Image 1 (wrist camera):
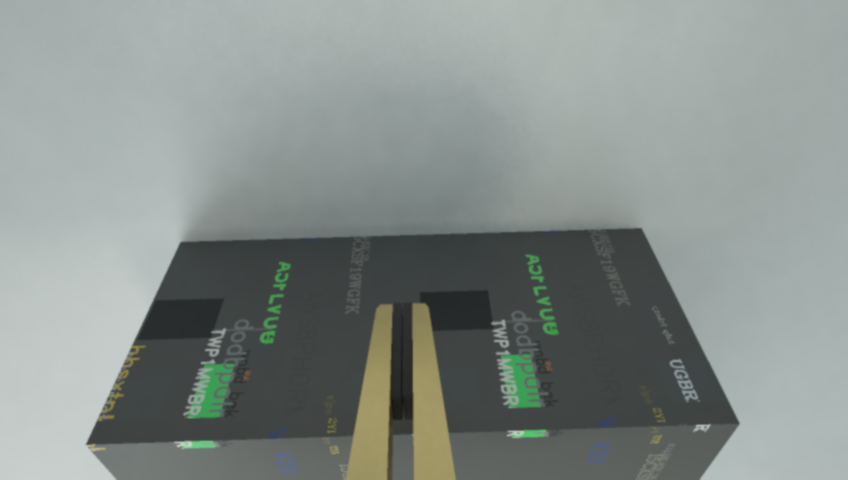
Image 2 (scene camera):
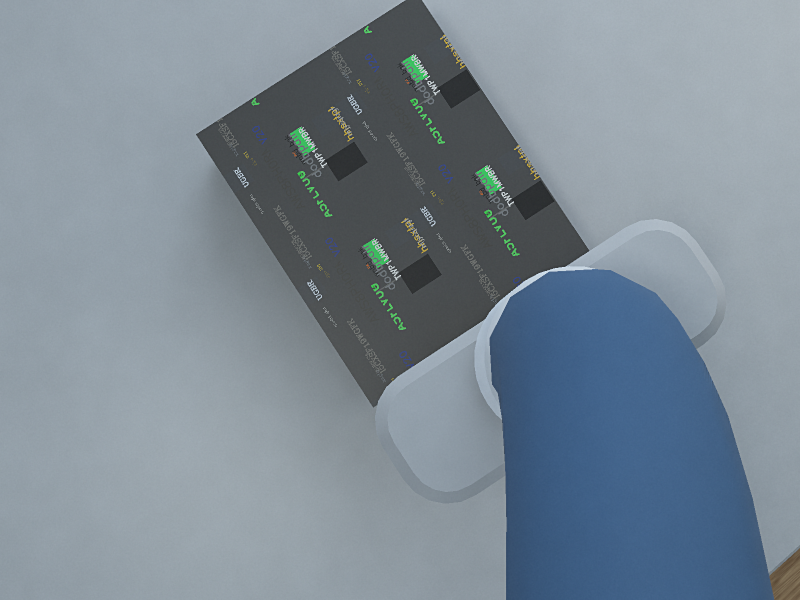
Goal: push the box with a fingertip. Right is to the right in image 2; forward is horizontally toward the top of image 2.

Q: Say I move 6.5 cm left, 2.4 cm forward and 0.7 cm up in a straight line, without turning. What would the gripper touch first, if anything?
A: The box
